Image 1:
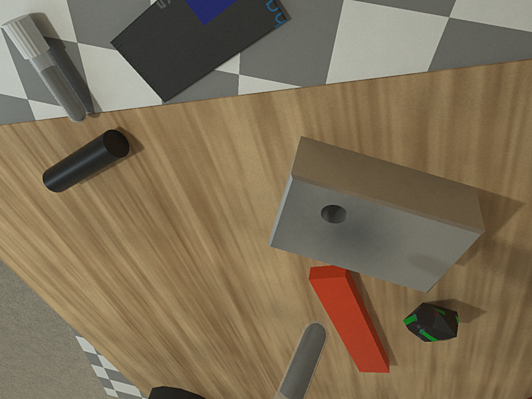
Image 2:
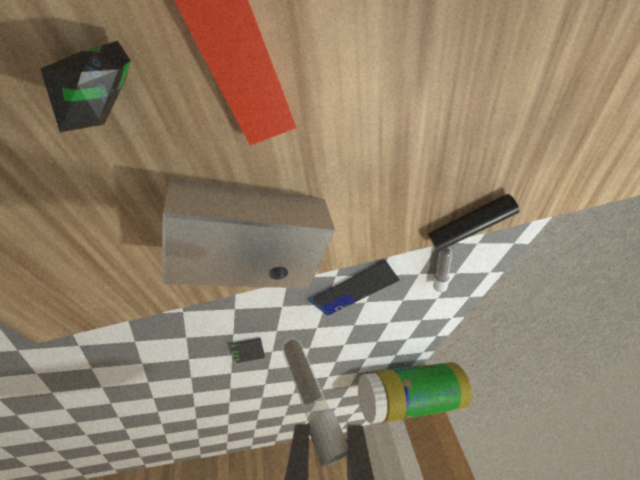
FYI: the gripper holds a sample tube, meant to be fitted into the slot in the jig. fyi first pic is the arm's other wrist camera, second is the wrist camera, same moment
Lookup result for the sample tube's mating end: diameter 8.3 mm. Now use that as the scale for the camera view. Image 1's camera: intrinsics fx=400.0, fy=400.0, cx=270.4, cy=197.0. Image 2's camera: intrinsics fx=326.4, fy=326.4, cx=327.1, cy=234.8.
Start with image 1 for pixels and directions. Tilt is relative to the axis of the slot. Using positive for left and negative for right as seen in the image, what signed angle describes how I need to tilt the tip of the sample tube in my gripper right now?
12.6°

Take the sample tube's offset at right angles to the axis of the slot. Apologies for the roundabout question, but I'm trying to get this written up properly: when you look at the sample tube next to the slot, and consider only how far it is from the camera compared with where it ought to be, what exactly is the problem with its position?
It's too far from the camera

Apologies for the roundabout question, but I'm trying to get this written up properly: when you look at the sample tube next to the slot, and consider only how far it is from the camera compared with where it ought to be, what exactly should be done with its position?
Move it closer to the camera
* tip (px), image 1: (319, 323)
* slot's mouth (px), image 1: (333, 214)
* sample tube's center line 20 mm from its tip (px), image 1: (297, 379)
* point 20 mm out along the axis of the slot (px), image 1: (328, 254)
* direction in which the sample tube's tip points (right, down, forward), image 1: [0.42, -0.64, 0.65]
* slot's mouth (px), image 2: (278, 273)
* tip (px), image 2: (288, 339)
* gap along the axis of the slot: 42.5 mm
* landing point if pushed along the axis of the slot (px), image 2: (277, 262)
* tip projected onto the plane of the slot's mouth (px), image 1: (332, 228)
